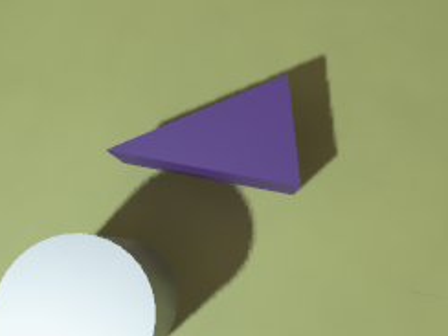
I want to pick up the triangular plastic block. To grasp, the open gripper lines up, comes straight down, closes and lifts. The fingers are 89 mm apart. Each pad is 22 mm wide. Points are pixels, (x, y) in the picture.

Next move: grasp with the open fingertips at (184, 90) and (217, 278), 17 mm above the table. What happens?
It's held firmly, and lifts cleanly.
